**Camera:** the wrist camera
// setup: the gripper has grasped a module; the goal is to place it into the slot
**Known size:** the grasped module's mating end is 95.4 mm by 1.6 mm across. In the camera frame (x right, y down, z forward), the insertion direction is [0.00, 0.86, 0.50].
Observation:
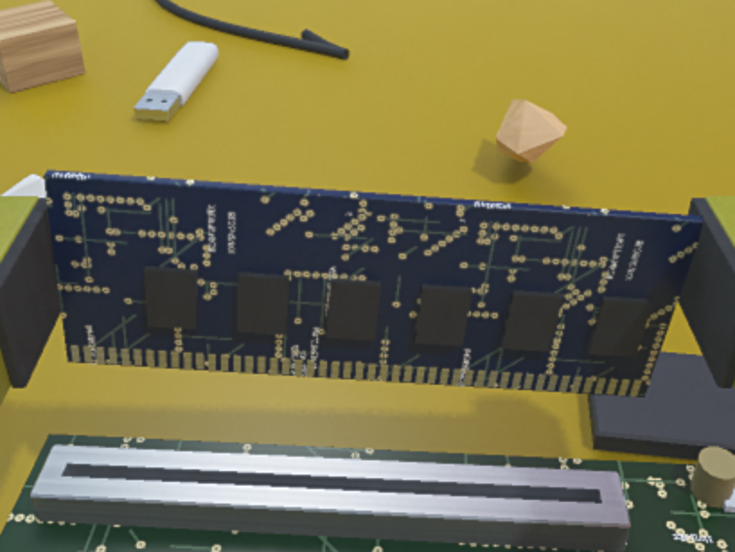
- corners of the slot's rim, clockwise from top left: x=73, y=463, x=592, y=488, x=595, y=503, x=67, y=476
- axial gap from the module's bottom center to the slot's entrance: 24.9 mm
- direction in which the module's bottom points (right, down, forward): [-0.08, 0.86, 0.51]
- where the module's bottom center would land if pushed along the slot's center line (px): x=361, y=478

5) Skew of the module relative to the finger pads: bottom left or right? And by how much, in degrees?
4.8° left
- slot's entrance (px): x=328, y=482

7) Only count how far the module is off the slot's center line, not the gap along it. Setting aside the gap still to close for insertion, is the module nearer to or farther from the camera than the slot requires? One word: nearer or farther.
farther

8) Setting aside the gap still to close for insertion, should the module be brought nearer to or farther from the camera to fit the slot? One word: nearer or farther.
nearer

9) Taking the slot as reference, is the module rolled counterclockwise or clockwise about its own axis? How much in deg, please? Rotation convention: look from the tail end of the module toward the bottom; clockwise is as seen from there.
3.4° counterclockwise

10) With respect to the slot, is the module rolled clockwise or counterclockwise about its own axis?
counterclockwise

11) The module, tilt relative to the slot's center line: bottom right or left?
left

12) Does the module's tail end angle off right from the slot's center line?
yes
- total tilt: 4.8°
